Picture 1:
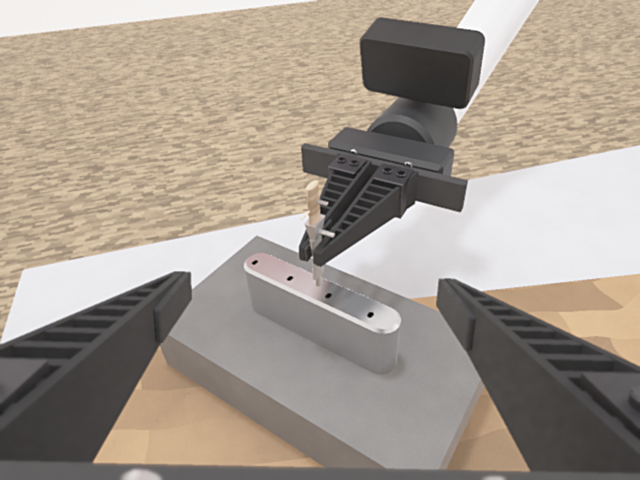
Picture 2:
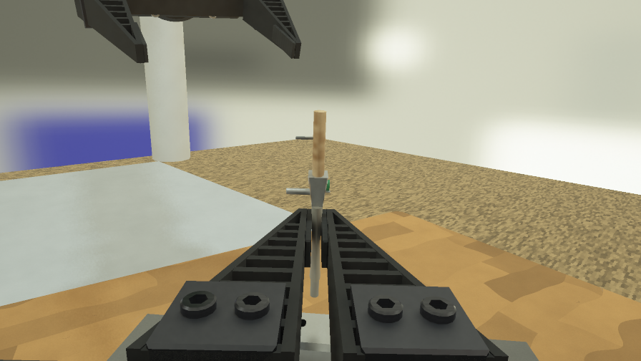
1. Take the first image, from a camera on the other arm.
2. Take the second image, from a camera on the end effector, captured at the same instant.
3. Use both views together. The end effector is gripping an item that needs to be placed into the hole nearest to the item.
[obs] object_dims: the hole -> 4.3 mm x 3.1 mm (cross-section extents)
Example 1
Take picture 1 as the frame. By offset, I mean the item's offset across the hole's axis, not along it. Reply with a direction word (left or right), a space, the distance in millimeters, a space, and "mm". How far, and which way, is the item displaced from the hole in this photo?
left 4.7 mm

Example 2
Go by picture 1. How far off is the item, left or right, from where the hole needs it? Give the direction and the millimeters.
4.7 mm left
